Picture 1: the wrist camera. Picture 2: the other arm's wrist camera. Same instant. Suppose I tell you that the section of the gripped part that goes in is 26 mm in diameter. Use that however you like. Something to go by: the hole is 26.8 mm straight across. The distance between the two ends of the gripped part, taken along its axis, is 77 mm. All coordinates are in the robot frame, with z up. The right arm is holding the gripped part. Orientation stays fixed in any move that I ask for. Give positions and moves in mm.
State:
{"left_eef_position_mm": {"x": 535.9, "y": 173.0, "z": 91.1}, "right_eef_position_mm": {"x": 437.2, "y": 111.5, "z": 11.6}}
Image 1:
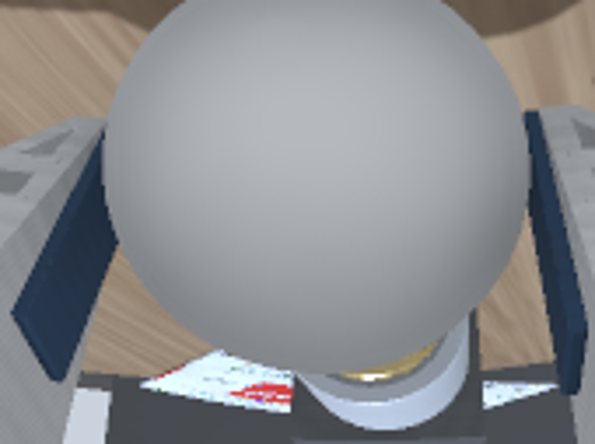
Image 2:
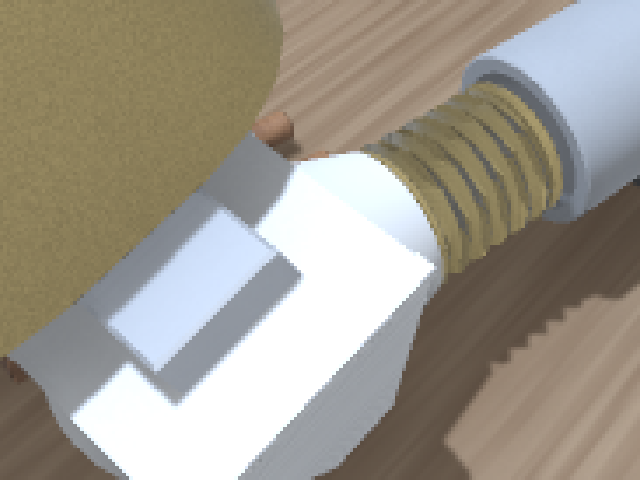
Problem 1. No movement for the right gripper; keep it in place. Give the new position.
{"x": 437.2, "y": 111.5, "z": 11.6}
